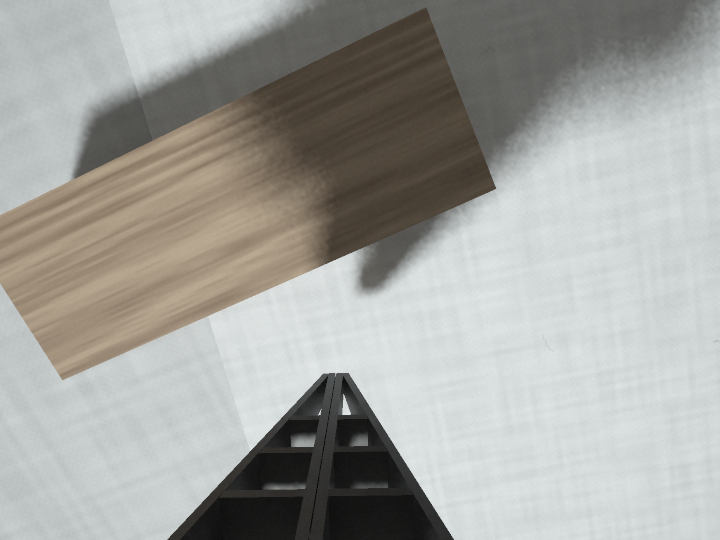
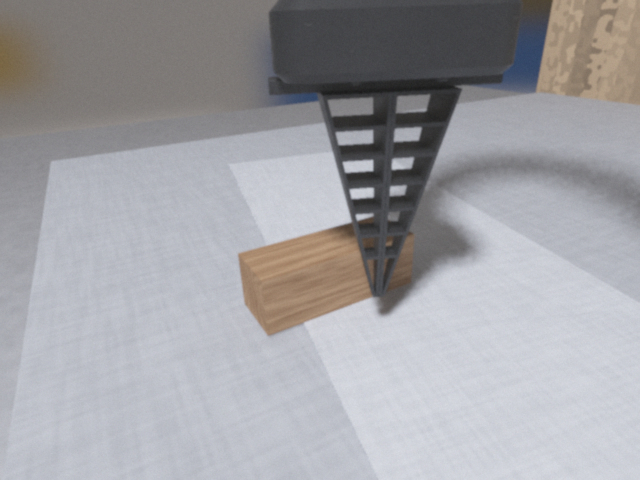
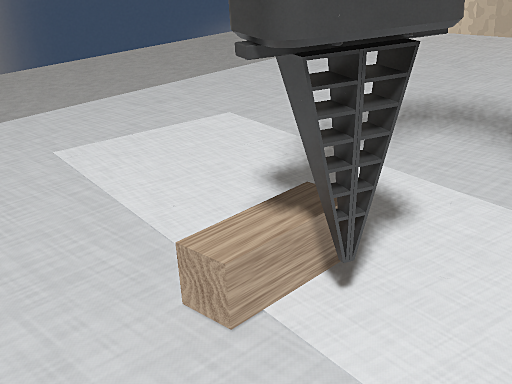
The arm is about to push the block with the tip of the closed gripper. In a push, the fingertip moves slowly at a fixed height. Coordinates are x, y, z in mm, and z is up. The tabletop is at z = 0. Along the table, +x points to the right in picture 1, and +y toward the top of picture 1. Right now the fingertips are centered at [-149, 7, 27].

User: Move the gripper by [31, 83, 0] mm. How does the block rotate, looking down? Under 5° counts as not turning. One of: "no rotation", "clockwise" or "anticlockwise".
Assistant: anticlockwise

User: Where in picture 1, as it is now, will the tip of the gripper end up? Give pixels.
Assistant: [475, 25]

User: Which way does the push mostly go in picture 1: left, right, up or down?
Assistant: up

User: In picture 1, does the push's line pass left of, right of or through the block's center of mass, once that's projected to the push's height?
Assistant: Right of it
